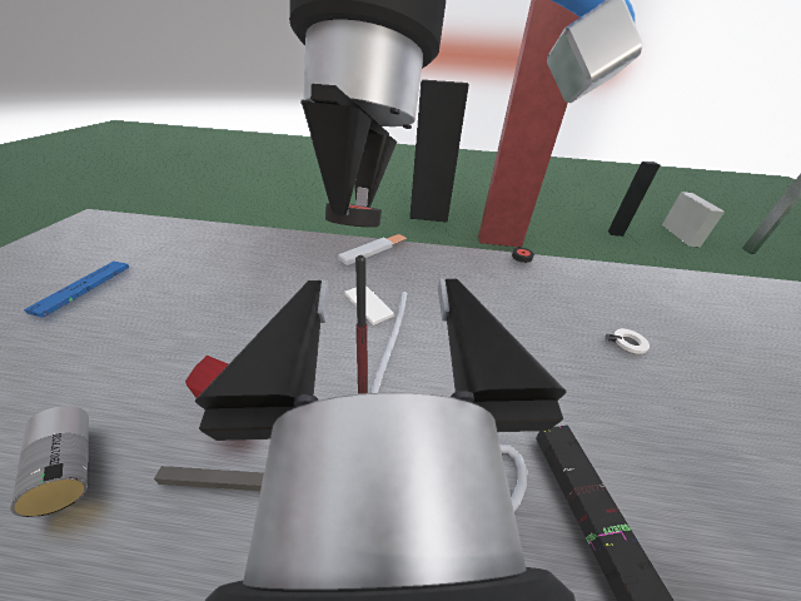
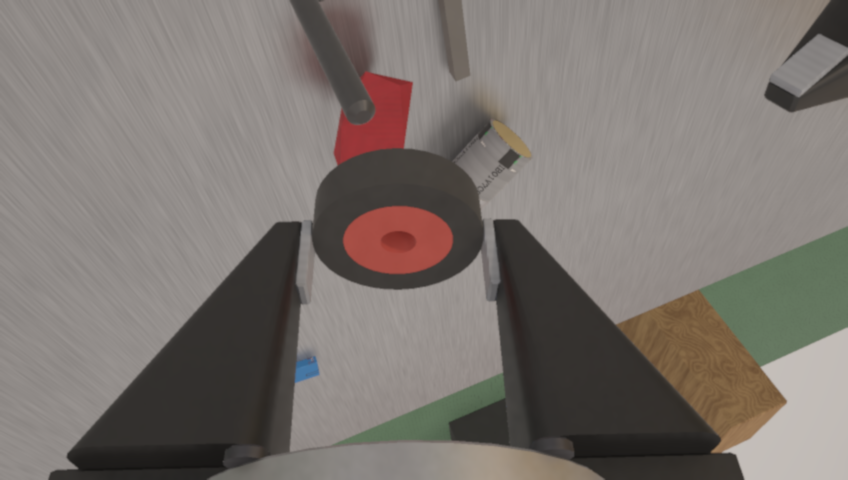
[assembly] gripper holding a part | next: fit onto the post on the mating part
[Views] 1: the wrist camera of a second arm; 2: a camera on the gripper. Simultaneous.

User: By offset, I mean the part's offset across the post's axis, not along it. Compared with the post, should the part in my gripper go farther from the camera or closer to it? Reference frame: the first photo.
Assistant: It should go closer to the camera.

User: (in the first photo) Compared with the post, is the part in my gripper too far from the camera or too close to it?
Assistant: It's too far from the camera.
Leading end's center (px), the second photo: [397, 204]
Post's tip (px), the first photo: [360, 256]
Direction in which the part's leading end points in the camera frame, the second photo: [-0.04, -0.79, 0.62]
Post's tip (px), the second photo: [363, 117]

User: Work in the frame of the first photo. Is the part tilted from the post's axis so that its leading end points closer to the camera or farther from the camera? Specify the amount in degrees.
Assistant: Closer, 19°

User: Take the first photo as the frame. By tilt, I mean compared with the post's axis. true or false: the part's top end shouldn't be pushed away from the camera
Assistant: true
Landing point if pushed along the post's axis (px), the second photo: [362, 134]
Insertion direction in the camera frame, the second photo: [-0.38, -0.73, 0.56]
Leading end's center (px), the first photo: [352, 222]
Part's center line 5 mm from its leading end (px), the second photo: [398, 224]
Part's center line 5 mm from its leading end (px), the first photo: [353, 214]
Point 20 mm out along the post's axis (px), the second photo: [397, 183]

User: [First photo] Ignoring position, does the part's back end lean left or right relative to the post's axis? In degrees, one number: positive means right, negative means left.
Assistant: 7
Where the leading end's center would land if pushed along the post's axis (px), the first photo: [353, 254]
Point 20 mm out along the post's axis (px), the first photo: [360, 226]
